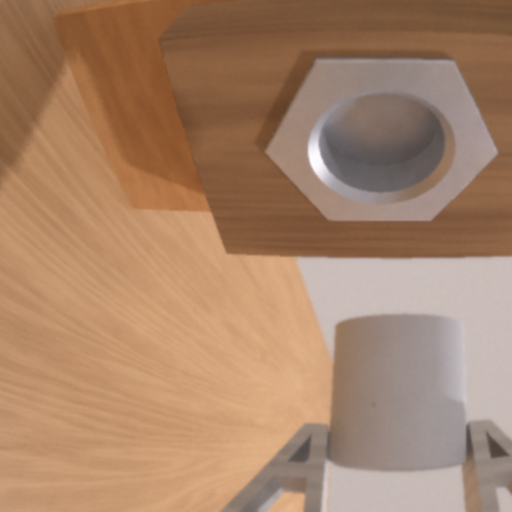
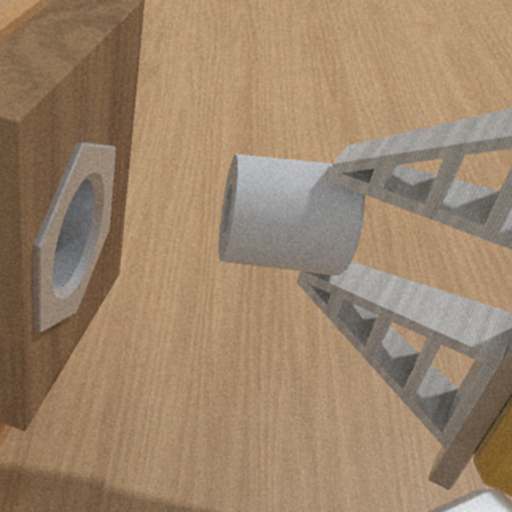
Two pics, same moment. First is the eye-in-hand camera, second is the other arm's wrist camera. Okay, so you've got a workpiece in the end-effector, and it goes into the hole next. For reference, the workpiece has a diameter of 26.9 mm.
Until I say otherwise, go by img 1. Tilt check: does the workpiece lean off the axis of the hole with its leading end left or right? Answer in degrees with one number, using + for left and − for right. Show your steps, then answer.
Leading end at [399, 328]
20 mm back along its center line: [398, 422]
If it were straight, that would be at [401, 419]
The difference has a component of 3.0 px left
At about 5.2 px/mm, that's 3.0 / 5.2 = 0.6 mm
Its back end leans asin(0.6 / 20) = 2° that way, so its leading end points right
So: -2
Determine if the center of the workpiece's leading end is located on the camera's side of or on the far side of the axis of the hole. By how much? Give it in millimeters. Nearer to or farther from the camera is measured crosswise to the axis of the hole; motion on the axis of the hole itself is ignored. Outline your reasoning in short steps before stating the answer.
Img 1: leading end at [399, 328], hole at [382, 153]
Img 2: leading end at [227, 208], hole at [79, 236]
Let g be the gap along the axis, d the offset away from img 1's camera, and s the offset to the right in img 1
s ≈ 2.2 mm
In img 1 it looks 36.6 mm out along the axis: 0.64 g + 0.77 d - 0.01 s = 36.6
In img 2 it looks 33.5 mm out along the axis: 0.96 g + 0.21 d - 0.2 s = 33.5
Solving: g = 30.5 mm, d = 22.2 mm
So: Far side, 22.2 mm
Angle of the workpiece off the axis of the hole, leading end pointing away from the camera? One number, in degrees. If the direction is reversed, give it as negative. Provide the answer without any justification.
-15
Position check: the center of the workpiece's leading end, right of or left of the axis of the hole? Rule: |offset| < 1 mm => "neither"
Right
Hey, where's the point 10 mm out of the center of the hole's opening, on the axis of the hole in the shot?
[383, 185]
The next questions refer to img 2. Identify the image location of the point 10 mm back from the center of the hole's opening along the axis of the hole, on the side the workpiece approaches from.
[117, 247]
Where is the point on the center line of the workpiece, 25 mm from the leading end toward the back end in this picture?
[331, 219]
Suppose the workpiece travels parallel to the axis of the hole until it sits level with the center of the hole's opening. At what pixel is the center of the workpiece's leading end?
[112, 179]
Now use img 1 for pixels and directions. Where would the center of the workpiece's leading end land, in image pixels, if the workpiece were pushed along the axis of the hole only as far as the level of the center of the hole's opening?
[394, 219]
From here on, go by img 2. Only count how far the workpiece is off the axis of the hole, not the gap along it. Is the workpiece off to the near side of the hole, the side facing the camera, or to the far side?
far
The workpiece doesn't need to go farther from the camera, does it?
No, it doesn't.
